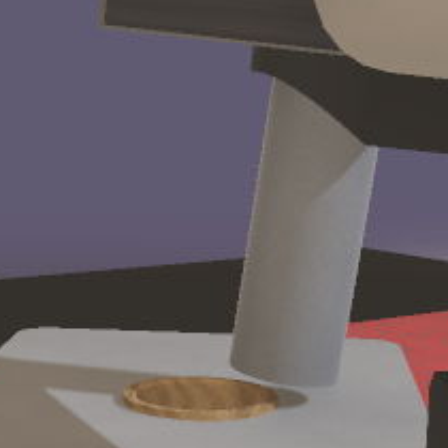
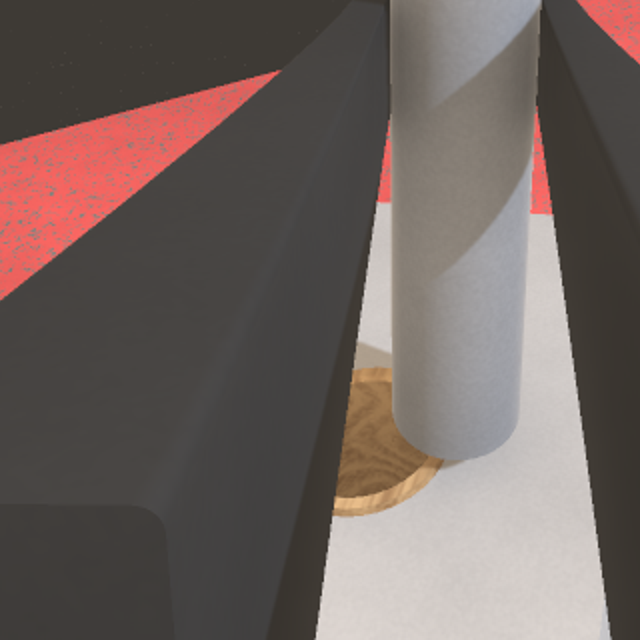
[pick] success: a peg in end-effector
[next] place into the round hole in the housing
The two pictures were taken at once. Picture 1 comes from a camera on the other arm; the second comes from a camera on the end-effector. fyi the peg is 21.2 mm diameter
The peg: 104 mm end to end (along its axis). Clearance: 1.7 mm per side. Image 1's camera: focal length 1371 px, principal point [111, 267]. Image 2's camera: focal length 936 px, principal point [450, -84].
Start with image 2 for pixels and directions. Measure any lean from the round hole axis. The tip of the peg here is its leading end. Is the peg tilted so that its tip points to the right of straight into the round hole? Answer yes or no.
no
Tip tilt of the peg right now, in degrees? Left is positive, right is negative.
+6°
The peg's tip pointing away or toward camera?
away
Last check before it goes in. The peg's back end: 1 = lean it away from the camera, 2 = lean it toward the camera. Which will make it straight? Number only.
1
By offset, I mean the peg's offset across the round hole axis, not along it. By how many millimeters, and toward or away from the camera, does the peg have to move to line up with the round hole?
3 mm away from the camera.
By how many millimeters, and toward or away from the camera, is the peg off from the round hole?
3 mm toward the camera.
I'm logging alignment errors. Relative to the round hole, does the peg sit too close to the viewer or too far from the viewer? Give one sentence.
It sits too close to the viewer.
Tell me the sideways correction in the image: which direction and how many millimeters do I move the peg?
Left, 16 mm
